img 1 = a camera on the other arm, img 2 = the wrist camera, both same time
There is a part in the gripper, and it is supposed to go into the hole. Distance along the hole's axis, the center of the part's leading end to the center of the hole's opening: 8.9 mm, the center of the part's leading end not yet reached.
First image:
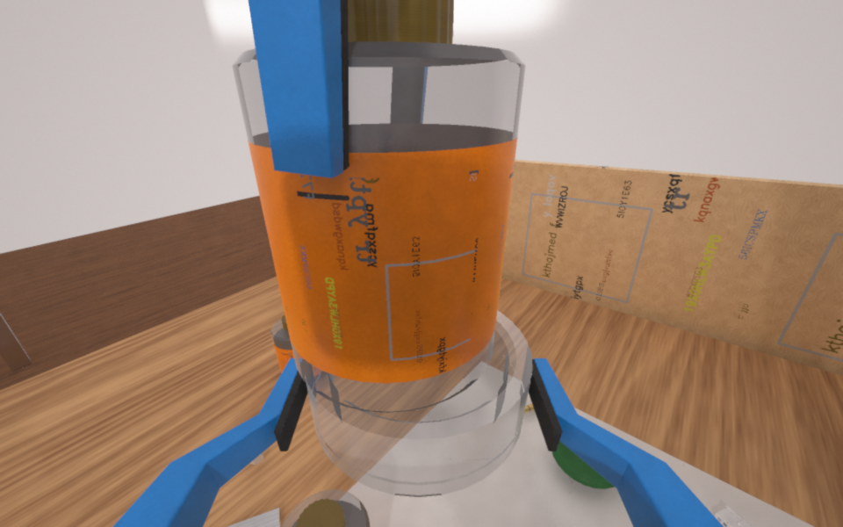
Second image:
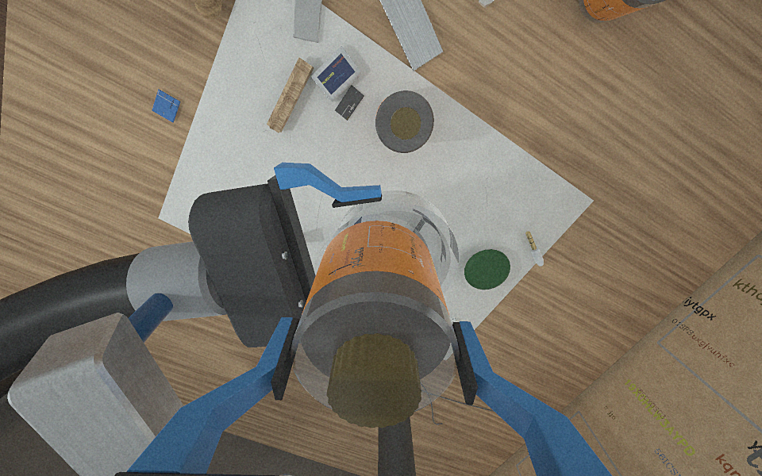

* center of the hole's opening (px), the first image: x=418, y=343
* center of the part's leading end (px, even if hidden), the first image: x=395, y=338
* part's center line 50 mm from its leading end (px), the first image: x=388, y=171
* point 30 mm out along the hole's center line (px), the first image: x=418, y=263
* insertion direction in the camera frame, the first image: [0.00, 0.90, 0.44]
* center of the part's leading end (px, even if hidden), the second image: x=377, y=262
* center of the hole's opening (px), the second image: x=394, y=263
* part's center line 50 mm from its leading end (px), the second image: x=375, y=322
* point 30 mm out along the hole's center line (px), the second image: x=398, y=292
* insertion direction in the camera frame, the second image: [-0.01, -0.43, 0.90]
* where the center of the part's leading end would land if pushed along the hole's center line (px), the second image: x=377, y=255
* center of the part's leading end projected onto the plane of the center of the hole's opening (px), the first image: x=396, y=361

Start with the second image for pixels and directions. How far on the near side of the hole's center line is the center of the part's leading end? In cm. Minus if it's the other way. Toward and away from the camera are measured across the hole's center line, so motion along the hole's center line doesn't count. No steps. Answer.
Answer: +0.60

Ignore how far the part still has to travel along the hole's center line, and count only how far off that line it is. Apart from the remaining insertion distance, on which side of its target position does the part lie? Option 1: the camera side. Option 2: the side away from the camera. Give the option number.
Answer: 1

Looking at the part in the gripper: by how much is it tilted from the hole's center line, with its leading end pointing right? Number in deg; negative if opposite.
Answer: +1

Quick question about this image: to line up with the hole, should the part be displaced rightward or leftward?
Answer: It should be displaced rightward.

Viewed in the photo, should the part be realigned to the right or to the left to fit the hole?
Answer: Right

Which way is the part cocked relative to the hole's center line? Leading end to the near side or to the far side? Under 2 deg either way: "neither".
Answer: neither

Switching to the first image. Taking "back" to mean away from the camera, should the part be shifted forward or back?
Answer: back

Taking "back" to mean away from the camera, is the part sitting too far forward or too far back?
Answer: too far forward
